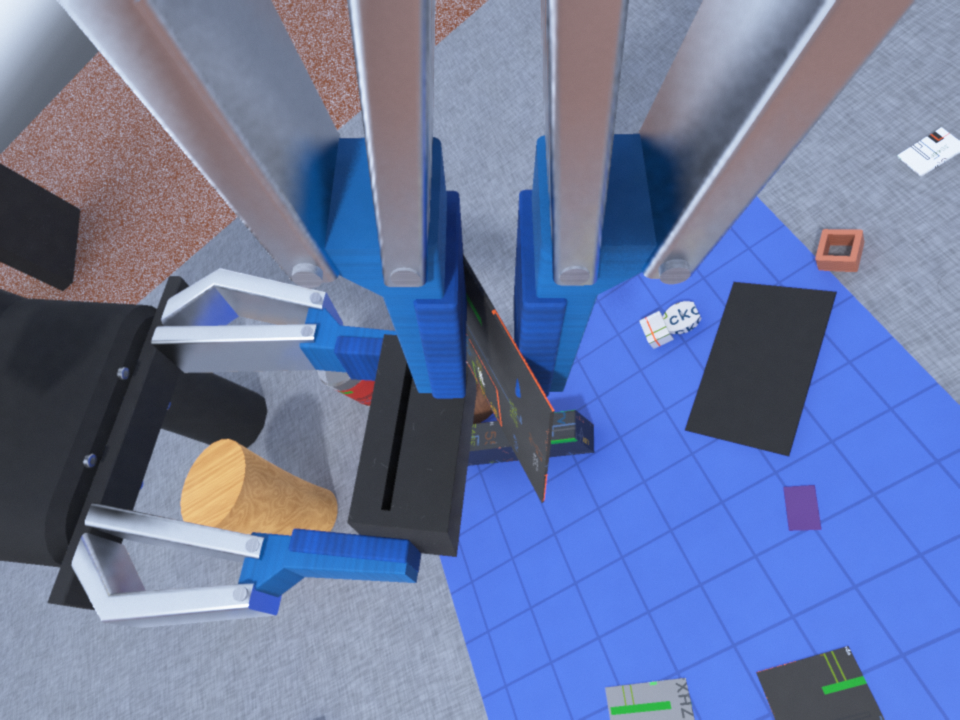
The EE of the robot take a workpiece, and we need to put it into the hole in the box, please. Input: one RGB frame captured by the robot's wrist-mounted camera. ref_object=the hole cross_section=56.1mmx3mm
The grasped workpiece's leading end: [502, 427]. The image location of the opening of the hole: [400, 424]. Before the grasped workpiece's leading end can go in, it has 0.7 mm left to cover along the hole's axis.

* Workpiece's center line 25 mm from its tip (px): [499, 400]
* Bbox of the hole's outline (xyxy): [380, 346, 417, 510]
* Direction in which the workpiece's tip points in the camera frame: [0.07, 0.40, 0.91]
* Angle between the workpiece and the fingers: 4°
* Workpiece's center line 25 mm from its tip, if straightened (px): [502, 397]
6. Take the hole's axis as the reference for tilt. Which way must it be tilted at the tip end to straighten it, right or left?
left
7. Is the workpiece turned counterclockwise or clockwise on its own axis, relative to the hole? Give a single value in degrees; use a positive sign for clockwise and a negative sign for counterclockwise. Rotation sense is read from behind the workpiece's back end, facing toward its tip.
-33
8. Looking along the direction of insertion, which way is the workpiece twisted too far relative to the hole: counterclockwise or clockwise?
counterclockwise
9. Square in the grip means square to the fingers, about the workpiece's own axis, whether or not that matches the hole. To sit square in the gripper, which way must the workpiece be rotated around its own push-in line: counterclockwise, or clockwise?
It must be rotated clockwise, by 26 degrees.
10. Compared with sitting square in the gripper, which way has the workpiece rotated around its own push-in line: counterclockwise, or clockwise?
It has rotated counterclockwise, by 26 degrees.
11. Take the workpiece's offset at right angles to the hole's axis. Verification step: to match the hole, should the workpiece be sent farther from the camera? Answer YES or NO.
YES
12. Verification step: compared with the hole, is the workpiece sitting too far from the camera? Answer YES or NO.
NO
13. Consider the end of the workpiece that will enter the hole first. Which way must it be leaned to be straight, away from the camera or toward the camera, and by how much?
Toward the camera, 2°
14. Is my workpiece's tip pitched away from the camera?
Yes.
